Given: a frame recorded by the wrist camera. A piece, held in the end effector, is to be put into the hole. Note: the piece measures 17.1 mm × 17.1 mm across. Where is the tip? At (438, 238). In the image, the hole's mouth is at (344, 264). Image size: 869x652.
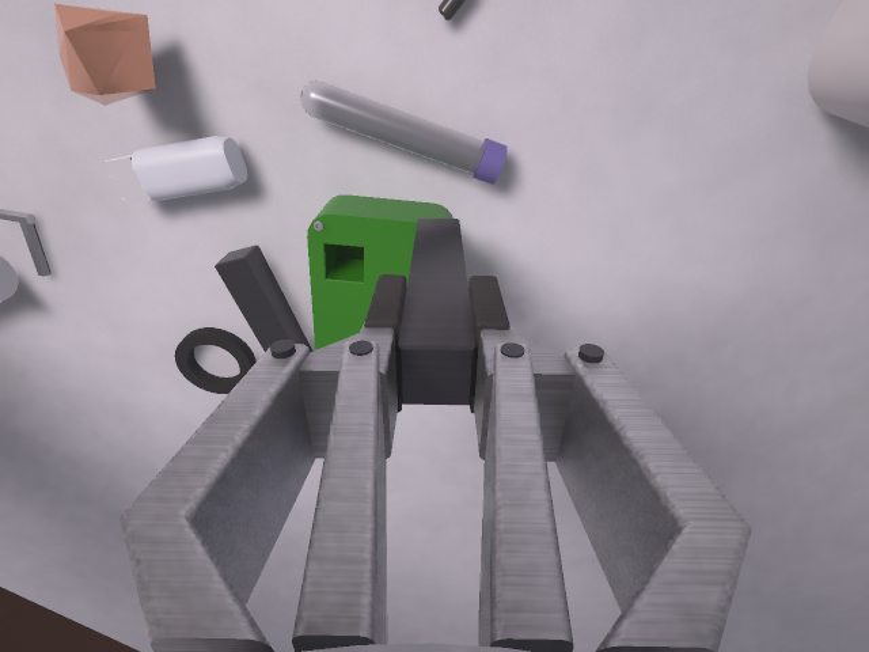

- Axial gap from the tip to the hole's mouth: 4.3 mm
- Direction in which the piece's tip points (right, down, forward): [0.01, -0.51, 0.86]
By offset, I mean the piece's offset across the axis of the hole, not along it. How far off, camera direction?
26.3 mm too close to the camera.
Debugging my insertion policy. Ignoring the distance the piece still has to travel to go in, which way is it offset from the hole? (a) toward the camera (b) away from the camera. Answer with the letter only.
a
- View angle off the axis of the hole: 27°
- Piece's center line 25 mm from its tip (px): (438, 260)
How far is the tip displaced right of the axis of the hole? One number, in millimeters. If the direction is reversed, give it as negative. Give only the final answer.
36.4
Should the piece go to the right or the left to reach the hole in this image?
The left
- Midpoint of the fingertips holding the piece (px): (437, 317)
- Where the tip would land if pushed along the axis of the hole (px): (438, 234)
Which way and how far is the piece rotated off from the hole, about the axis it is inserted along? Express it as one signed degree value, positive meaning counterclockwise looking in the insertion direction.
+5°
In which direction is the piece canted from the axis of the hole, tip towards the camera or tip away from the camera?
Away
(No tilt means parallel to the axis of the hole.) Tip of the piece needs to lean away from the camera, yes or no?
No
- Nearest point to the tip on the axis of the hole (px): (342, 268)
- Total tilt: 2°
